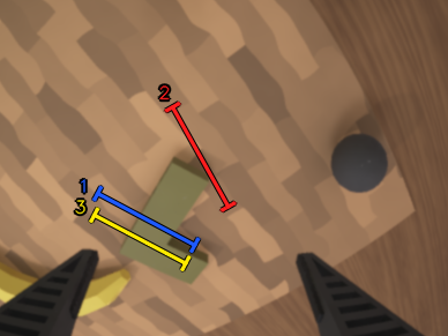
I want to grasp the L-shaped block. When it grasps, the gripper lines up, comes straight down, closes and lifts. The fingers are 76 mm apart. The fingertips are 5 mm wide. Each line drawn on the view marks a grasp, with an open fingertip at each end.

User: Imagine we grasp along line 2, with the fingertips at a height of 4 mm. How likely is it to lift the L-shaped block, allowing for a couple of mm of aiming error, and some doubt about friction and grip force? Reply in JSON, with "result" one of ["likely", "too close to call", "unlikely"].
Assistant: {"result": "unlikely"}
